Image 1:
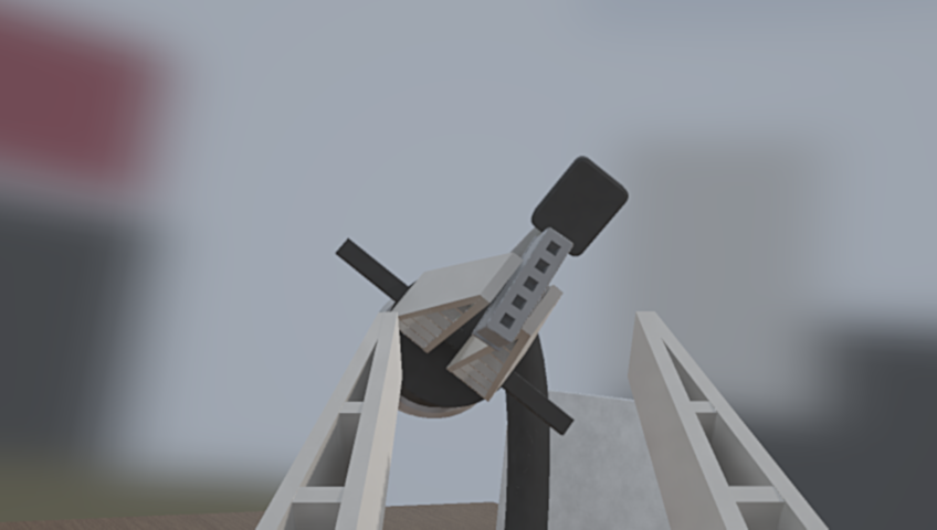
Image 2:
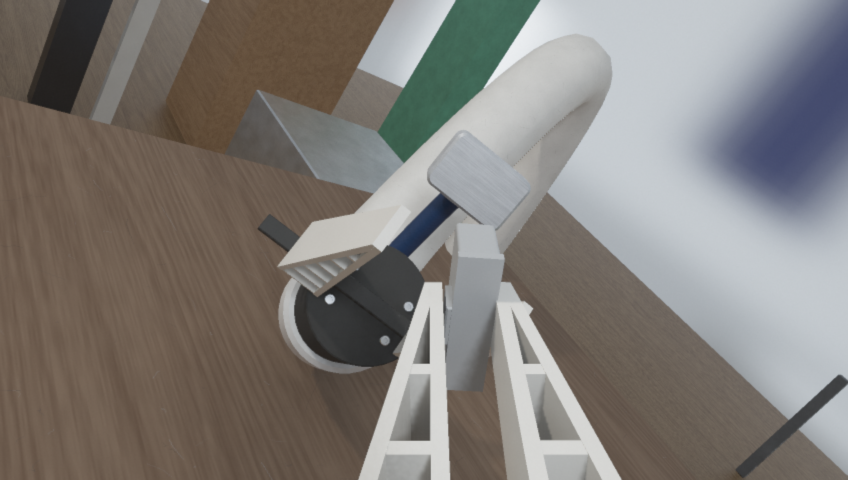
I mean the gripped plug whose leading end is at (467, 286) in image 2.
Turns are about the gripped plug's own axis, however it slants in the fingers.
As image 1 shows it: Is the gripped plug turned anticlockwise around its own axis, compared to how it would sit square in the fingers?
Yes

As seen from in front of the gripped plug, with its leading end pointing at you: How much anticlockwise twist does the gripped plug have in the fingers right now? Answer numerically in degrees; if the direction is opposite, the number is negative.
5

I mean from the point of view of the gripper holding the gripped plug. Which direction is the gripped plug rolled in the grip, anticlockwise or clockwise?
Clockwise

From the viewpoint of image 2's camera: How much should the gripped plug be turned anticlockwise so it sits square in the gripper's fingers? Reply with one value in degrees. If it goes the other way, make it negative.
5

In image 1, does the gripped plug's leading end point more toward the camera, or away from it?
Toward
